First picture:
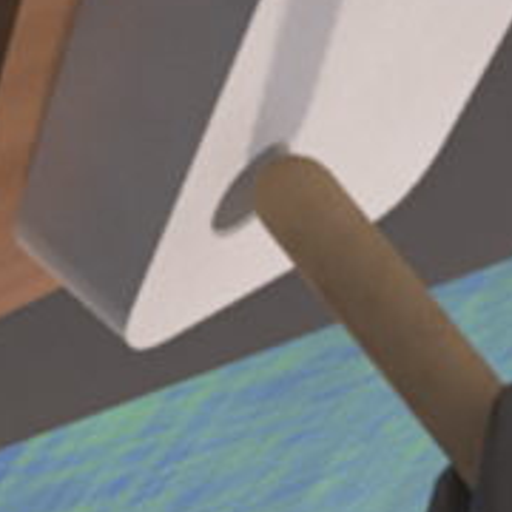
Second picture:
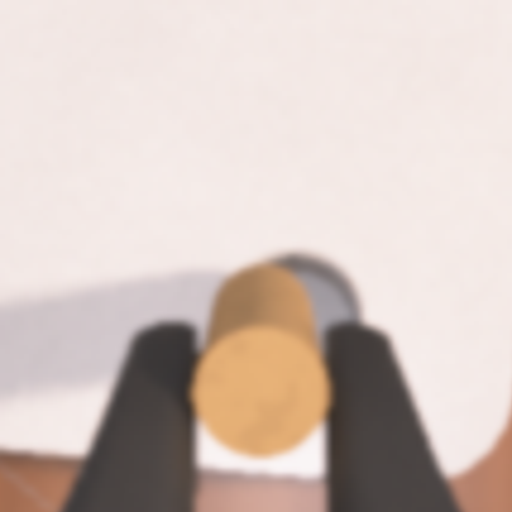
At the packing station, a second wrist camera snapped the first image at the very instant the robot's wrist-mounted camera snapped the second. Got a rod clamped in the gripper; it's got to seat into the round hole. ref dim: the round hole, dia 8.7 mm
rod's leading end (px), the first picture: (271, 168)
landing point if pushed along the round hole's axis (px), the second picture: (261, 308)

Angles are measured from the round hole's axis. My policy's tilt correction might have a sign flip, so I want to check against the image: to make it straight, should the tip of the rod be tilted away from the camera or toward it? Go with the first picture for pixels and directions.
The tip should be tilted toward the camera.

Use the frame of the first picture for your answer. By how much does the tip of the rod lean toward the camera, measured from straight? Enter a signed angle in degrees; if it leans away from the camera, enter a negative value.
-8.3°
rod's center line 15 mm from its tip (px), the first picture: (390, 315)
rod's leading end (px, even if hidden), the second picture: (261, 307)
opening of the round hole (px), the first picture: (254, 189)
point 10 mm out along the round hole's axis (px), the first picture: (352, 274)

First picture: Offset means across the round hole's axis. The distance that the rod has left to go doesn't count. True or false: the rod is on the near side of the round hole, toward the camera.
True

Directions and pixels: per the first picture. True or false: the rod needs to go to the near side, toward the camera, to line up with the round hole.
False
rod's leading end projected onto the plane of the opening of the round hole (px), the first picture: (268, 165)
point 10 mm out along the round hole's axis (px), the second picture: (292, 303)
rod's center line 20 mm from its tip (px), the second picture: (261, 350)

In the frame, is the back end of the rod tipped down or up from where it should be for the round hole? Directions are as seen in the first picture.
down

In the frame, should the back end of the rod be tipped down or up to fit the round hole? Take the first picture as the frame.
up
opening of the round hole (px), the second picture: (293, 318)

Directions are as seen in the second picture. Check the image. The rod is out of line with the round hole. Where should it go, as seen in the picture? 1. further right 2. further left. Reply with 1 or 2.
1

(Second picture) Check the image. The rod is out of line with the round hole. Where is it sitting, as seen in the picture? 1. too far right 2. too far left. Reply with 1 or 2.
2
